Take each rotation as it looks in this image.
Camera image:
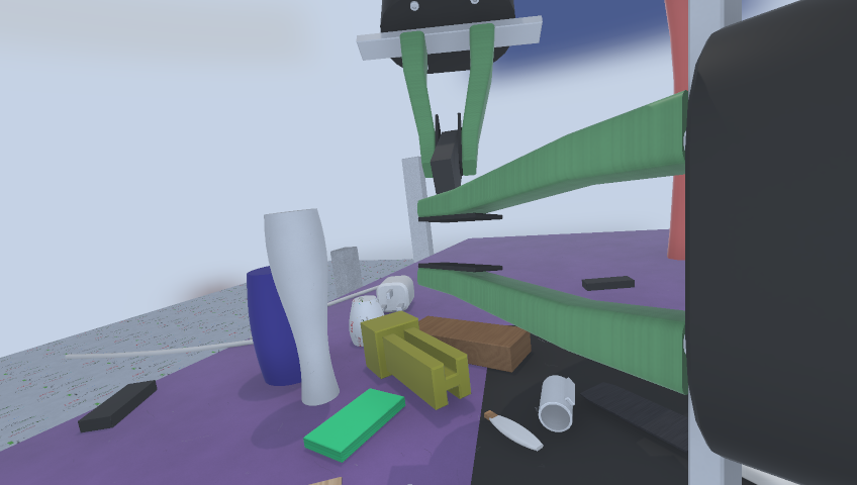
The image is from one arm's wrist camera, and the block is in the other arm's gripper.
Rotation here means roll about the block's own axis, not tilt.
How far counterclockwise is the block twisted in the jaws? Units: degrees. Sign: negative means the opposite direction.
5
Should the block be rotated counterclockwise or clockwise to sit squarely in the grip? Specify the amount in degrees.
5 degrees clockwise
